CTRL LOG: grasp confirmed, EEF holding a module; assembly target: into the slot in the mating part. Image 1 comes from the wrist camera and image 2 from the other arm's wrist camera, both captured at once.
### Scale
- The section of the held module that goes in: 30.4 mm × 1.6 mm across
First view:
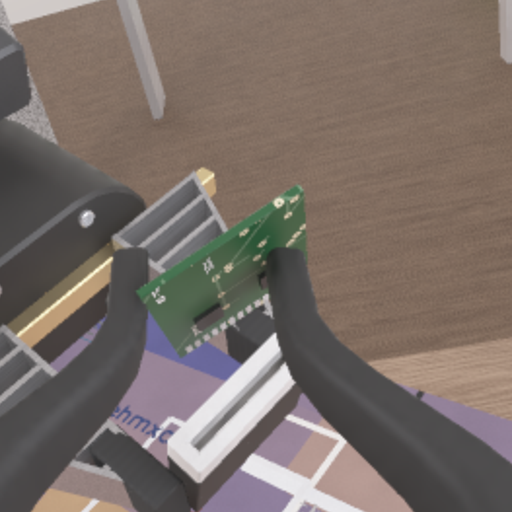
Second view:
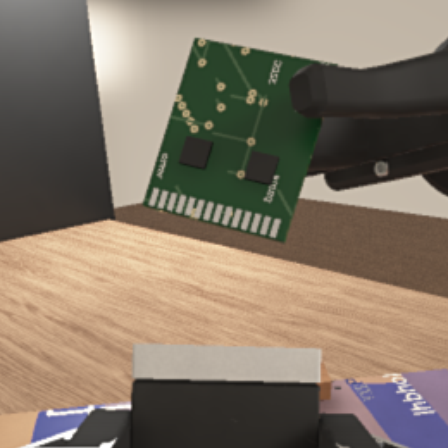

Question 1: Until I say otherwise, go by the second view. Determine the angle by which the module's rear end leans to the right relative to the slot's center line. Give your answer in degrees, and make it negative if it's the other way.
+16

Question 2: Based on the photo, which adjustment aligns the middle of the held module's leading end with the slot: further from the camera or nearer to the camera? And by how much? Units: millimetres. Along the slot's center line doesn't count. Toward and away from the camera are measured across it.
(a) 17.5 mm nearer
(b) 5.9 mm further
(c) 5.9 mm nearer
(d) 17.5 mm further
b

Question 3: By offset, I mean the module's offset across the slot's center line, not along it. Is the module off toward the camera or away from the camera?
toward the camera

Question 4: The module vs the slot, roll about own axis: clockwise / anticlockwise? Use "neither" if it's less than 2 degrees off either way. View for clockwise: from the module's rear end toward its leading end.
Clockwise

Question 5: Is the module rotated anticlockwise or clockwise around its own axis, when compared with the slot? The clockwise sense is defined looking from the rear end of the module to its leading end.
Clockwise

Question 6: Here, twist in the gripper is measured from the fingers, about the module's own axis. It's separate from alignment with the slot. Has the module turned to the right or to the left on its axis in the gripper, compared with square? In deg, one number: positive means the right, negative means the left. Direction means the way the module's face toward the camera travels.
+32
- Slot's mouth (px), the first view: [243, 395]
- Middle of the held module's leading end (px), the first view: [242, 312]
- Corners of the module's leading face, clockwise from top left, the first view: [176, 352], [303, 267], [308, 273], [181, 359]
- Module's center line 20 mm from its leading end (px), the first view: [231, 277]
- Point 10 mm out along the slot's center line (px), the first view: [246, 376]
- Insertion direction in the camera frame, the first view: [0.01, 0.57, 0.82]
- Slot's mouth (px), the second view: [227, 346]
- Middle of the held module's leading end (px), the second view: [211, 224]
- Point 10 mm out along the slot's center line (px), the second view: [228, 299]
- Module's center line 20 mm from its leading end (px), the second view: [241, 129]
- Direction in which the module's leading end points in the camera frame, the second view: [-0.30, 0.96, -0.01]
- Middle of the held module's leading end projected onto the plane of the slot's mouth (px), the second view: [208, 345]
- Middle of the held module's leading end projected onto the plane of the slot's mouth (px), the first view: [234, 367]

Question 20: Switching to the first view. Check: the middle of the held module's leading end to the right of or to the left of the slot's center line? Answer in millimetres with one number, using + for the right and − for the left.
-2.9

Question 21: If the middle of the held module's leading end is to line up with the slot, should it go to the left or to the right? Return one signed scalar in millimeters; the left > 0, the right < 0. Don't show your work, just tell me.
-2.9

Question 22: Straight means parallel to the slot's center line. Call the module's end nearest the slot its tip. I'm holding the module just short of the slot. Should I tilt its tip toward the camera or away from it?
Toward the camera.
